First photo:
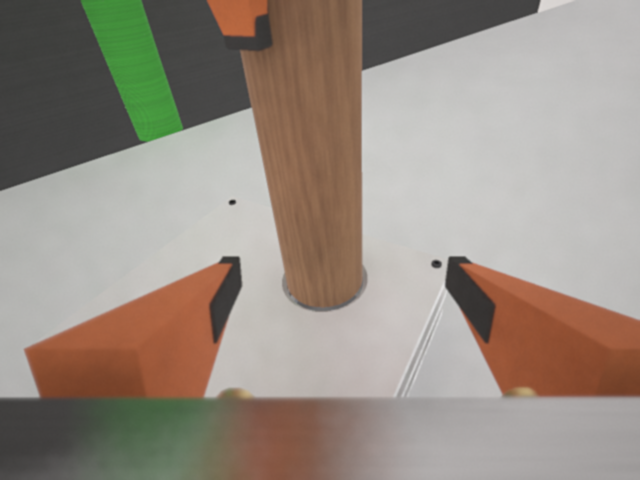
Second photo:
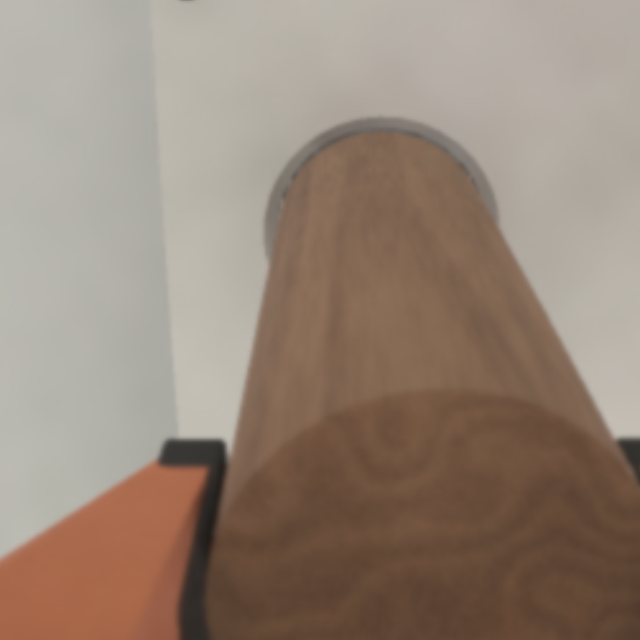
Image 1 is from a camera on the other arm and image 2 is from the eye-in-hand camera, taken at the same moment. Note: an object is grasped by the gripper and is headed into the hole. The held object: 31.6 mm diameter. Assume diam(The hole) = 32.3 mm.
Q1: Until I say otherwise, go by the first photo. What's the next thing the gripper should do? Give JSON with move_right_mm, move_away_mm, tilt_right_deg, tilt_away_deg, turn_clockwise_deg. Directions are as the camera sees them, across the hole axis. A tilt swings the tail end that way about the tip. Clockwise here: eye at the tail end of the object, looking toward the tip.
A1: {"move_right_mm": 0.0, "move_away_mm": 0.0, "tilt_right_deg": 0, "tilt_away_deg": 0, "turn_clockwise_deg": 0}
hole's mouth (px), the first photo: (324, 278)
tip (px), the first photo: (324, 277)
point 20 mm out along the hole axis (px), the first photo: (320, 241)
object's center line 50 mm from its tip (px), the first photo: (313, 170)
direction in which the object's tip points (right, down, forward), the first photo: [0.08, 0.77, 0.64]
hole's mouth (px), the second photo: (382, 234)
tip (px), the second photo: (382, 234)
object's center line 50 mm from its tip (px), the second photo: (397, 335)
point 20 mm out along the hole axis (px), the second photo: (387, 268)
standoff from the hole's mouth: 0.3 mm
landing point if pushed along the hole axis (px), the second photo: (382, 234)
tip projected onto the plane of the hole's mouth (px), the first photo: (324, 278)
